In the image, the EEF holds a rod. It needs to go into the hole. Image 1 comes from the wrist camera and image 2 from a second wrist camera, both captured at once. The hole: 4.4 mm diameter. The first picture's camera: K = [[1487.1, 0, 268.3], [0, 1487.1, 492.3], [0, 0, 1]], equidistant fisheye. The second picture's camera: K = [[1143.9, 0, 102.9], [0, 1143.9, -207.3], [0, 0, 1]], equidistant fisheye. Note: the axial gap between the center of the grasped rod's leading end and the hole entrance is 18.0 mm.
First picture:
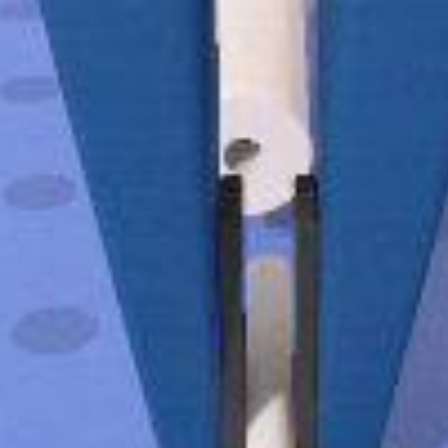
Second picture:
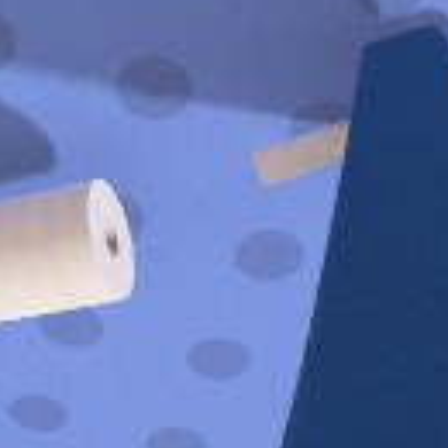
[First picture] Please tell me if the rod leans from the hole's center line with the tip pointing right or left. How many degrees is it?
0 degrees
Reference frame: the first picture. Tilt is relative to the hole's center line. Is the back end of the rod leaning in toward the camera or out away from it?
away
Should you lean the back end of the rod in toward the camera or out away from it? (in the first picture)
toward
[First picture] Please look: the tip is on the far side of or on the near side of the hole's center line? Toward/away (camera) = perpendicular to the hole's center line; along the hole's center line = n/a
far side
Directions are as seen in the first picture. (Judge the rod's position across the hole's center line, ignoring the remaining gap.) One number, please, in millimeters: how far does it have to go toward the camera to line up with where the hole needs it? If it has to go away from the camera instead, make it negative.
+2.8 mm
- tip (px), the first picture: (268, 270)
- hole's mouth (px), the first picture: (243, 157)
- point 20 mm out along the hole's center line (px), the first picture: (240, 256)
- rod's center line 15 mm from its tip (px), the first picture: (269, 379)
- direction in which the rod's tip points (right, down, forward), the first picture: [0.00, -0.75, 0.66]
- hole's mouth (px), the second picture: (111, 238)
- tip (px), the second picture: (258, 170)
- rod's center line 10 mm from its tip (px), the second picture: (344, 139)
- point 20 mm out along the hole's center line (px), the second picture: (283, 199)
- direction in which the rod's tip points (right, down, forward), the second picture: [-0.93, 0.35, 0.08]
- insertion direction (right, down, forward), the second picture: [-0.93, 0.30, 0.21]
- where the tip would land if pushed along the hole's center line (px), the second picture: (106, 206)
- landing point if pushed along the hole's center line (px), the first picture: (268, 180)
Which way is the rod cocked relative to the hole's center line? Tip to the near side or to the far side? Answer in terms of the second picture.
near side
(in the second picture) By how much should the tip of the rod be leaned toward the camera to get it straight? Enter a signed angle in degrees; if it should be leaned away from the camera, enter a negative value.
-6°
